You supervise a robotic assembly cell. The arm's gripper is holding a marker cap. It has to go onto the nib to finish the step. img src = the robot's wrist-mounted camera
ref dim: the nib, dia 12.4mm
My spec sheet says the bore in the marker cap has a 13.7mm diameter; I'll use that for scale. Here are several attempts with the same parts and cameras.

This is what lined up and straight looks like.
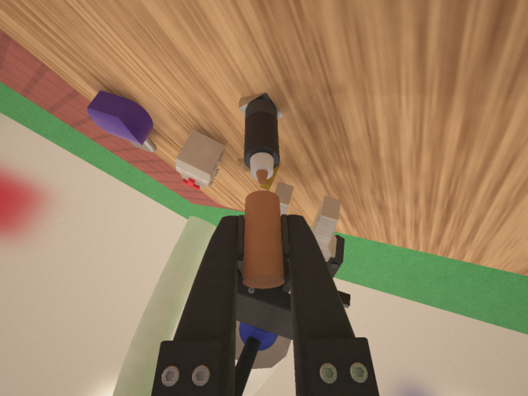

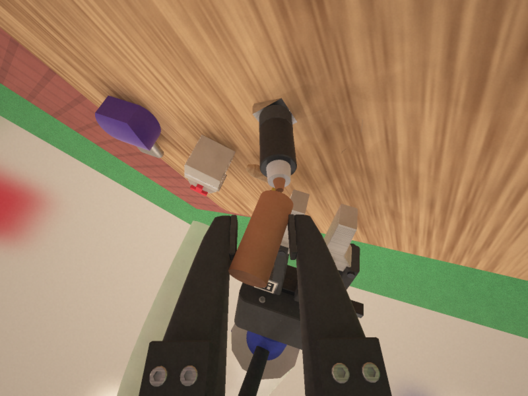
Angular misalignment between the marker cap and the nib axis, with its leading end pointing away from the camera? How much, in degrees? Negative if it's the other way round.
-1
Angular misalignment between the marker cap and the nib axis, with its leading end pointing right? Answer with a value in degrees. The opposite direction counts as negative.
20
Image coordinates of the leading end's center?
(276, 200)
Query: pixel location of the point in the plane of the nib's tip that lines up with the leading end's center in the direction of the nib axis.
(276, 191)
